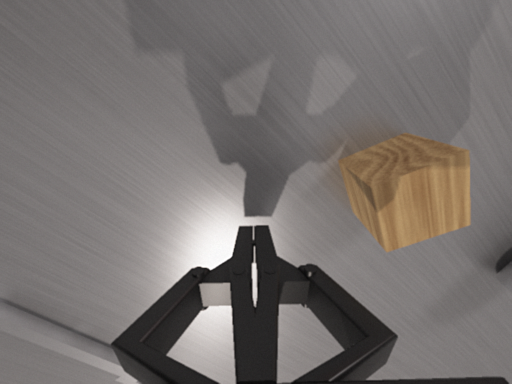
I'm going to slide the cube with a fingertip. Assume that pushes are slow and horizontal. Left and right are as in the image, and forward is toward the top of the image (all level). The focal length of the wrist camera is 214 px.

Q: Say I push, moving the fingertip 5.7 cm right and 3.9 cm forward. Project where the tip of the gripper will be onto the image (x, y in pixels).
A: [378, 162]

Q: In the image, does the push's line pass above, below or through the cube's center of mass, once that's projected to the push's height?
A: Above it

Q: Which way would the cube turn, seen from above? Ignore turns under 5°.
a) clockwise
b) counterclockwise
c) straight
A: a

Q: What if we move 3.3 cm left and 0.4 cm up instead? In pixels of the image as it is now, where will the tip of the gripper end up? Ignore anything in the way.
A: [189, 240]

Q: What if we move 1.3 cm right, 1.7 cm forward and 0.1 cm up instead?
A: [279, 207]
